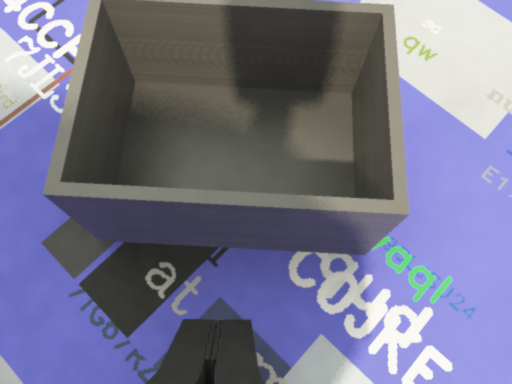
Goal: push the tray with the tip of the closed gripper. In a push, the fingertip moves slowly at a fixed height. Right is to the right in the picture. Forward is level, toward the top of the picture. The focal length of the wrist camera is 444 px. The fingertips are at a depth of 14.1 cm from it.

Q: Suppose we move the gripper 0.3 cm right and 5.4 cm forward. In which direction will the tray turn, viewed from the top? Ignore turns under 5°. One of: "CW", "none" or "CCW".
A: none

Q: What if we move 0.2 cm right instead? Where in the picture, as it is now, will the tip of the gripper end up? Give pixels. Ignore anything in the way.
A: [223, 349]
